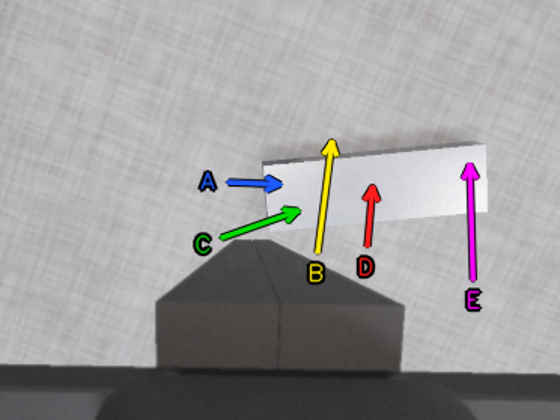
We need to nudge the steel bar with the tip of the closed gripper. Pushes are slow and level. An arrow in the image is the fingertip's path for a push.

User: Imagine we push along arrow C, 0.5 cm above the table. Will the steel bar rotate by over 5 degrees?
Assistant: No.
